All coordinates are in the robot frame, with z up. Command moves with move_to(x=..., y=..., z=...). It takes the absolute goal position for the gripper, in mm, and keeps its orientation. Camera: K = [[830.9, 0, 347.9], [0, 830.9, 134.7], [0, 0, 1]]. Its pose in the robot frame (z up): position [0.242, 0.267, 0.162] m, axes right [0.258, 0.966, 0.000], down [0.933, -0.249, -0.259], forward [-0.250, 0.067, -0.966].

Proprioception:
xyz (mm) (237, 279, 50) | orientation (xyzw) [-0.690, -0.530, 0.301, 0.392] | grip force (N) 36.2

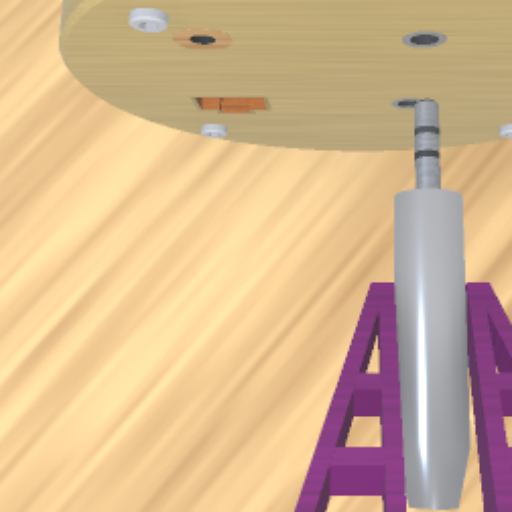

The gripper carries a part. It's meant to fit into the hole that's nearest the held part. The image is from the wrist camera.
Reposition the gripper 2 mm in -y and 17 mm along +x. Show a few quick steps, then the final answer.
Now at (237, 279, 50)
Move by (17, -2, 0)
x: 237 + 17 = 254
y: 279 - 2 = 277
z: 50 + 0 = 50
Final answer: move_to(x=254, y=277, z=50)
